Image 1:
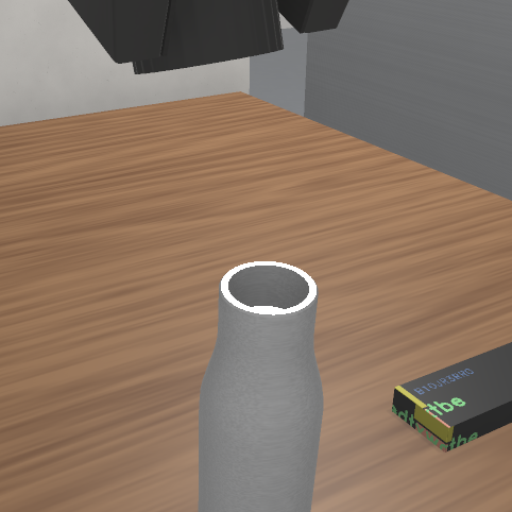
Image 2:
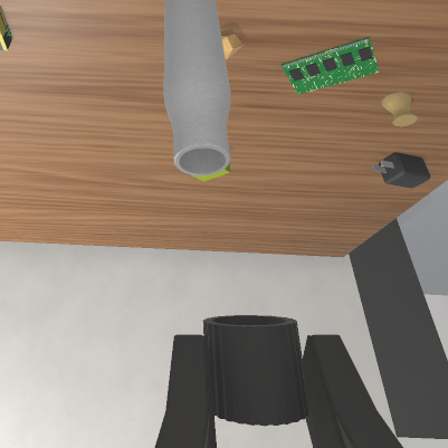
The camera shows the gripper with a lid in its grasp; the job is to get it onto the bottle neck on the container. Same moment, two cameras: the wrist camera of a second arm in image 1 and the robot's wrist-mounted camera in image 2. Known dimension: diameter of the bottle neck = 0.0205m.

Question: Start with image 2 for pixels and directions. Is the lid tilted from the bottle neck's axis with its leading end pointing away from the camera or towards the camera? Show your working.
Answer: If it were straight, the lid would be seen about 77° from end-on
It's seen about 96° from end-on
Its back end leans 96 - 77 = 19° away from the camera, so its leading end points towards the camera
Answer: Towards
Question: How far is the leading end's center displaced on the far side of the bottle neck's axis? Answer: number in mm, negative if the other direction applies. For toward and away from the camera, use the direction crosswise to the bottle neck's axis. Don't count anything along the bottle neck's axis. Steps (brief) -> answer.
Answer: Image 2: leading end at [249, 320], bottle neck at [202, 161]
Image 1: leading end at [209, 61], bottle neck at [268, 286]
Let g be the gap along the axis, d the offset away from image 2's camera, and s the offset to the right in image 2
s ≈ 9.3 mm
In image 2 it looks 43.6 mm out along the axis: 0.85 g + 0.53 d - 0.02 s = 43.6
In image 1 it looks -12.7 mm across the axis (right is positive): -0.72 d - 0.7 s = -12.7
Solving: g = 46.2 mm, d = 8.6 mm
Answer: +8.6
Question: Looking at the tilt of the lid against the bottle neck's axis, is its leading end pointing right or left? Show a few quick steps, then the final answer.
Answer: Leading end at [249, 320]
10 mm back along its center line: [253, 365]
If it were straight, that would be at [255, 365]
The difference has a component of 1.4 px left
At about 3.8 px/mm, that's 1.4 / 3.8 = 0.4 mm
Its back end leans asin(0.4 / 10) = 2° that way, so its leading end points right
Answer: Right
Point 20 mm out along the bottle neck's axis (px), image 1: [274, 199]
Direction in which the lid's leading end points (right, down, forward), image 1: [0.16, 0.94, 0.31]
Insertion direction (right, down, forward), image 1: [-0.03, 0.83, 0.56]
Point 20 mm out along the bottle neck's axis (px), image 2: [206, 216]
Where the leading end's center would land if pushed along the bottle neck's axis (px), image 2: [229, 172]
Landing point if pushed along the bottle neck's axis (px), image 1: [206, 284]
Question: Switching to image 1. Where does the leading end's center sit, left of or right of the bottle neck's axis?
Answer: Left
